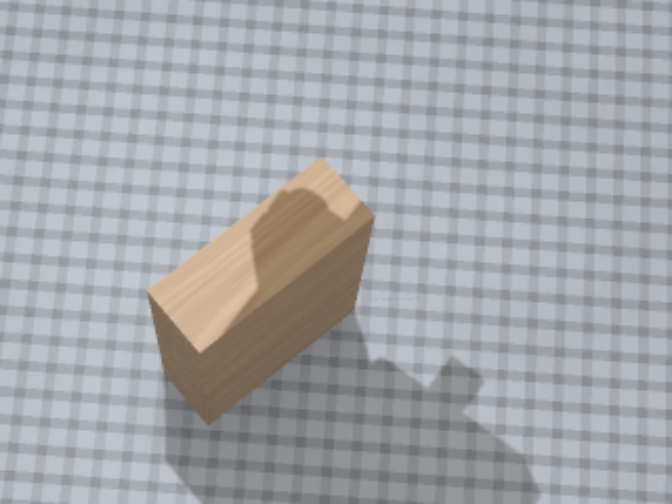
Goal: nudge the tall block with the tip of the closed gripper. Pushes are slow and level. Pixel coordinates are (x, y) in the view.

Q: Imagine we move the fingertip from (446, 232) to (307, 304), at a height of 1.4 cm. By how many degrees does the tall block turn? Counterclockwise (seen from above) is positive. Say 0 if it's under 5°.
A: 0
